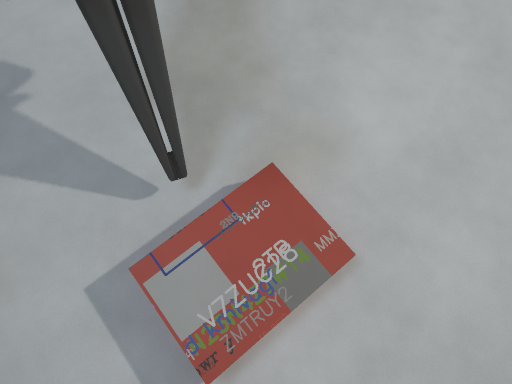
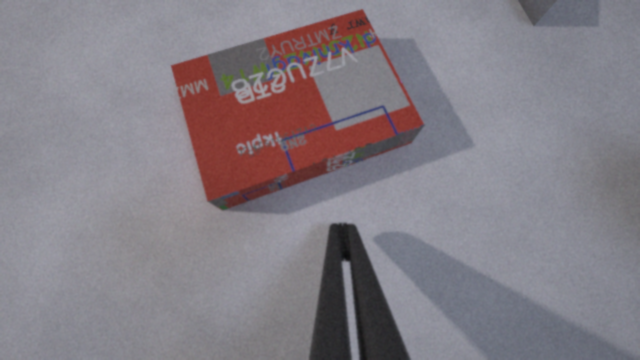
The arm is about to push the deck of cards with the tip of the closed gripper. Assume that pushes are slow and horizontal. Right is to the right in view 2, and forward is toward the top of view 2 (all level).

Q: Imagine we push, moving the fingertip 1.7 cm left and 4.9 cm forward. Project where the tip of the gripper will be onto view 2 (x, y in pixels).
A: (302, 121)

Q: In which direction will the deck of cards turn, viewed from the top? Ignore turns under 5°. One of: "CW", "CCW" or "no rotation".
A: no rotation

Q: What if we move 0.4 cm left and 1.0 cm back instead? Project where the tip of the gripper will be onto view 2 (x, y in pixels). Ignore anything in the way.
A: (331, 253)

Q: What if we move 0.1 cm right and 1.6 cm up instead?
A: (349, 221)

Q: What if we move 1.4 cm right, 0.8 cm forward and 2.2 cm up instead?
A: (388, 195)
